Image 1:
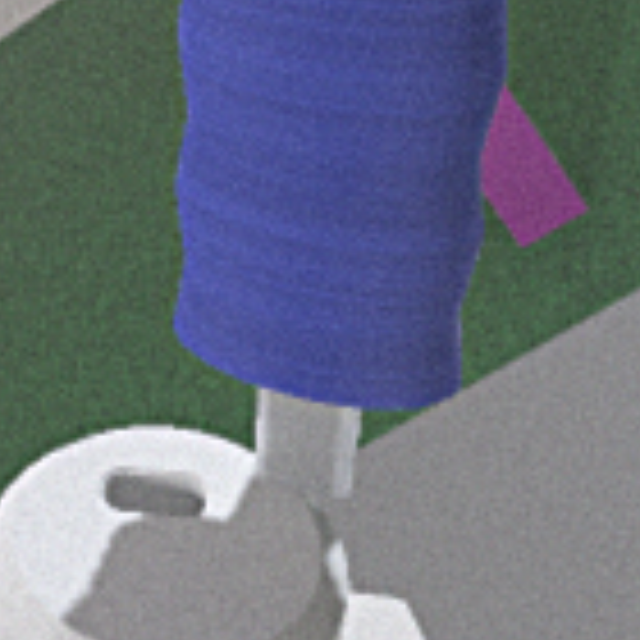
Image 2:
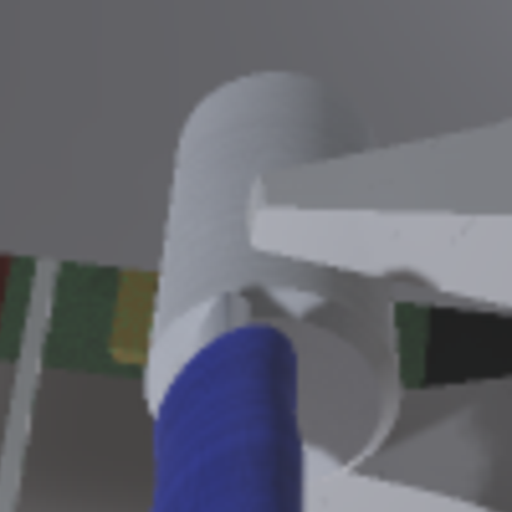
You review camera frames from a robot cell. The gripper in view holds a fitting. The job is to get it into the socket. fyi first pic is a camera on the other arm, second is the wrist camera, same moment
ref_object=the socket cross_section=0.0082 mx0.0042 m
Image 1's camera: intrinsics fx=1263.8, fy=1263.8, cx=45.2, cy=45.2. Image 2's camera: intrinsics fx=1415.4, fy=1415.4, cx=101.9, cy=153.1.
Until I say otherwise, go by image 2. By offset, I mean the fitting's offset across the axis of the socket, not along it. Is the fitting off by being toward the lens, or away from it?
Toward the lens, 12.0 mm.
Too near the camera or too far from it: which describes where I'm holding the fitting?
Too near the camera.
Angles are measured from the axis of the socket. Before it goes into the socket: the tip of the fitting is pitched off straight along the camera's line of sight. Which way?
Toward the lens
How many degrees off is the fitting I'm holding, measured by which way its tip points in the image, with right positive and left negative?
-3°
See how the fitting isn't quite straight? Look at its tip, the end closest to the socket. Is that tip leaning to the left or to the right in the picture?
Left
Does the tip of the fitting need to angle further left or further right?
Further right
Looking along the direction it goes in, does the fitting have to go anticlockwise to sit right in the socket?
Yes
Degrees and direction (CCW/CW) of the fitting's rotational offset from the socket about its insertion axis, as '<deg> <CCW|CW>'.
17 CW
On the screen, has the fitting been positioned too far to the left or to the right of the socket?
It has been positioned too far to the left.
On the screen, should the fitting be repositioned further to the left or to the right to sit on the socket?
It should be repositioned further to the right.
